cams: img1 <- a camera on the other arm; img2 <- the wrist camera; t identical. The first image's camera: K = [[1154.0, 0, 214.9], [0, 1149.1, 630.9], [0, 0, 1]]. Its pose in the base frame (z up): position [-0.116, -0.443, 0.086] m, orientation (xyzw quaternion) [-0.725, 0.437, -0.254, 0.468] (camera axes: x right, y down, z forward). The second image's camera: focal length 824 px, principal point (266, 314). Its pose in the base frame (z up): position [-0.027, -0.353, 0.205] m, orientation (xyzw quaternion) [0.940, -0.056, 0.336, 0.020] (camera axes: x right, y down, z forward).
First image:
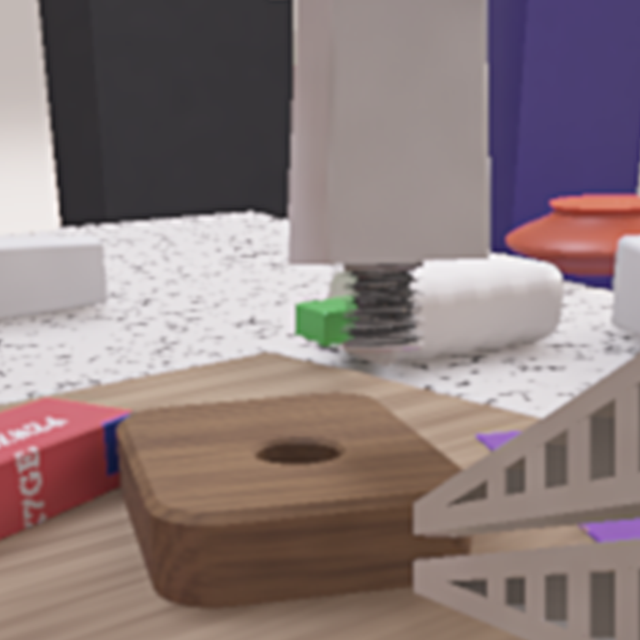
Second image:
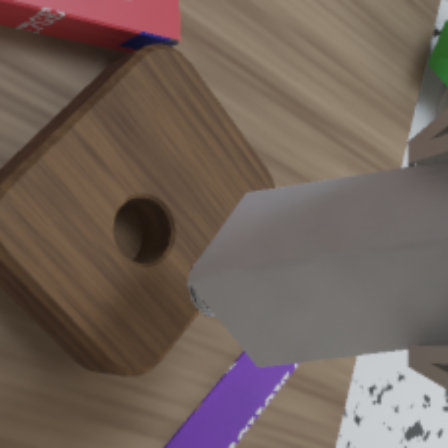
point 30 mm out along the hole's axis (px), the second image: (211, 220)
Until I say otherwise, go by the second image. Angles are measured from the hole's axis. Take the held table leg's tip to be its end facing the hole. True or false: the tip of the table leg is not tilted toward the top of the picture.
True
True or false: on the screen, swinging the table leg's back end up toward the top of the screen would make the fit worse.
True
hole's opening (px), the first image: (297, 450)
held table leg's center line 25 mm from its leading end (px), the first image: (384, 209)
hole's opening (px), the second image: (144, 230)
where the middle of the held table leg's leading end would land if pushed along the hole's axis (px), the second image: (166, 287)
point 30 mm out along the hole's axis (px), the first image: (296, 297)
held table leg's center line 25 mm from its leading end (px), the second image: (284, 275)
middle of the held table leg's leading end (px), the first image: (382, 349)
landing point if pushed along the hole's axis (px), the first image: (380, 452)
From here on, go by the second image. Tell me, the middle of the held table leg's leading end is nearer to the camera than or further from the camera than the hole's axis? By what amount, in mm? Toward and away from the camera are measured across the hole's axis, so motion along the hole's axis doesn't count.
4.7 mm further
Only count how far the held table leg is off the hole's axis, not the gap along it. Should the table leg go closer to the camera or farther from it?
Closer
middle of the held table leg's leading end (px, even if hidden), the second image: (210, 285)
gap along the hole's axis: 20.4 mm
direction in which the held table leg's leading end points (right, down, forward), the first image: [0.03, 0.95, 0.31]
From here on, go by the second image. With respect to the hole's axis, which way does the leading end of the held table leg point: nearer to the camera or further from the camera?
nearer
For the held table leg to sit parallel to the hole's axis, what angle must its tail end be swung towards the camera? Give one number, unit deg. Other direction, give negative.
7
